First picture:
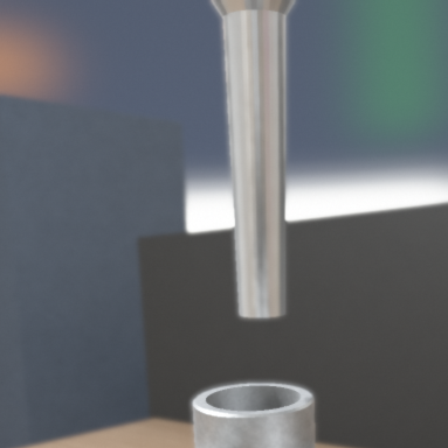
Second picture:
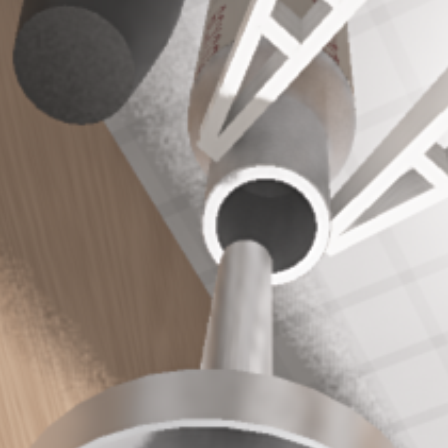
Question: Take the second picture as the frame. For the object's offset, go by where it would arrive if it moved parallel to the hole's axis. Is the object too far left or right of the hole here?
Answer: left
